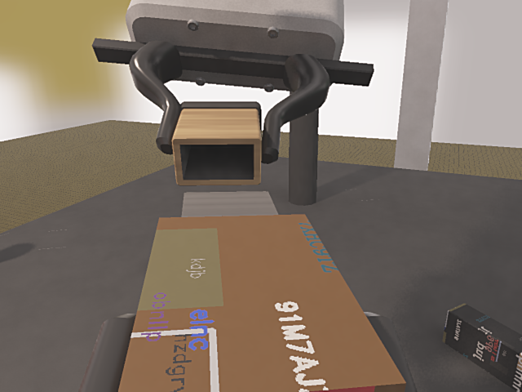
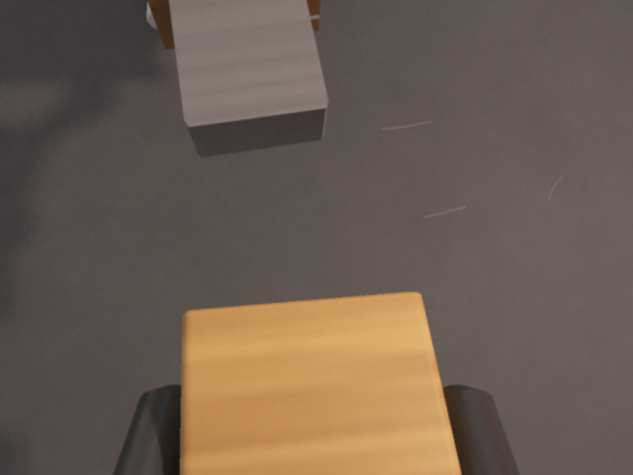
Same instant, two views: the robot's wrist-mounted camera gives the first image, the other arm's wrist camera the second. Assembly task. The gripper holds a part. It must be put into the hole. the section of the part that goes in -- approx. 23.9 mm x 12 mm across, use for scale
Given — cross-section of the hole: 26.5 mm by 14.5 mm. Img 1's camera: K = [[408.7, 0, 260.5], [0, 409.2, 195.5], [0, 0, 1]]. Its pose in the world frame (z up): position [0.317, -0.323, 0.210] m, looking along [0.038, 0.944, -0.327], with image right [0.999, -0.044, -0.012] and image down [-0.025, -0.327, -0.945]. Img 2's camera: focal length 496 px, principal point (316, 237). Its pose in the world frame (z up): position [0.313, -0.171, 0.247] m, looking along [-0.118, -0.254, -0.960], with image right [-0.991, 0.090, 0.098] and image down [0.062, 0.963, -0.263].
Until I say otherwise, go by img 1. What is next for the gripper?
Swing the part's back end 4 degrees left and 12 degrees farther from the camera, pivoting on its tip. Turn it 2 degrees counterclockwise, as seen from its back end. Shift the part 3.9 mm left and 2.6 mm farther from the camera. Then push it straight in.

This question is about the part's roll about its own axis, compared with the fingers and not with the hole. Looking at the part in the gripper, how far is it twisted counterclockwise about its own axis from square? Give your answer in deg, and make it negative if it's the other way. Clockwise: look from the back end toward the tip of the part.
-1

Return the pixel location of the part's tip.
(226, 210)

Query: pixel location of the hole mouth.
(217, 162)

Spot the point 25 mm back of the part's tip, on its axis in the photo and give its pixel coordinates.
(232, 250)

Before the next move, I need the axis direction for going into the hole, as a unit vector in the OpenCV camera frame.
[-0.05, -0.53, 0.85]

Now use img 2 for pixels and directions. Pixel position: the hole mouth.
(302, 323)

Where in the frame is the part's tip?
(260, 134)

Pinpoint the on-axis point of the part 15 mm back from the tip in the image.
(247, 61)

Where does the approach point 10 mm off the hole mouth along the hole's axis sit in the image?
(296, 262)

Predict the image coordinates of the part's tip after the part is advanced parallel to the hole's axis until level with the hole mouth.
(274, 321)

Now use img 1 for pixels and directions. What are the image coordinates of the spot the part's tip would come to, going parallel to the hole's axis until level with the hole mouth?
(228, 157)
